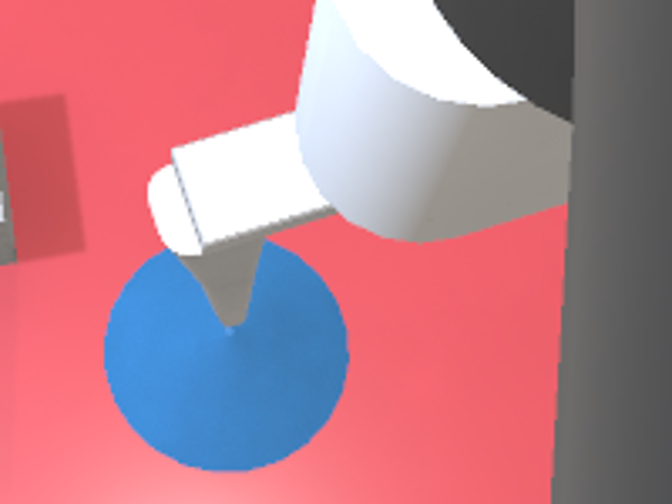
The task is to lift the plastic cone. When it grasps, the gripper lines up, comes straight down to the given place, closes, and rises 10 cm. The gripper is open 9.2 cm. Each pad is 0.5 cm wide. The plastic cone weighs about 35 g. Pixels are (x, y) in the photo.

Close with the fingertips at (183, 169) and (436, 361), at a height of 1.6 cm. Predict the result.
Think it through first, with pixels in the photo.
Way in: clear.
Between the pads: nothing. They close 1.1 cm short of it.
Answer: The fingers miss it, and close on air.
